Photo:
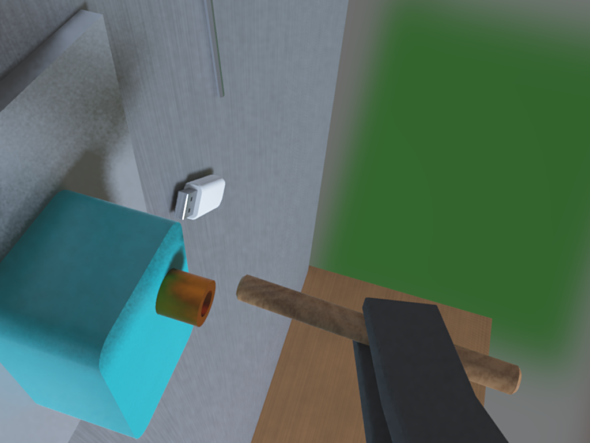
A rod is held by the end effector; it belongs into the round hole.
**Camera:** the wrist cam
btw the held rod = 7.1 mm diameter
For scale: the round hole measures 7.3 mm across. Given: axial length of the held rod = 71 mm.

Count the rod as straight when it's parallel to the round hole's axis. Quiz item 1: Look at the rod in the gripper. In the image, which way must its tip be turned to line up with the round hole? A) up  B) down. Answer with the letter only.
B
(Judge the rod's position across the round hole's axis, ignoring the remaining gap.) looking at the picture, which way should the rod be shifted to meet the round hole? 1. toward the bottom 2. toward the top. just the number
1
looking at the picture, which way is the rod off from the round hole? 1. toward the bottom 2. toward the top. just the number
2
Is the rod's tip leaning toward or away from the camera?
It's leaning away from the camera.
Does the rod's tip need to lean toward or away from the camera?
It needs to lean toward the camera.
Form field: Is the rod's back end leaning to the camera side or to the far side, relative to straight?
The back end leans 2° to the camera side.
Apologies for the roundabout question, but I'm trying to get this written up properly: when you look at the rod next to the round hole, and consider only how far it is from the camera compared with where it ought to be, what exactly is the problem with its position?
It's too close to the camera
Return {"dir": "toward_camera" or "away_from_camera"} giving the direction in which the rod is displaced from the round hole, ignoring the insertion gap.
{"dir": "toward_camera"}
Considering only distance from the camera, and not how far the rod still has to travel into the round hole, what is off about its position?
It is too close to the camera
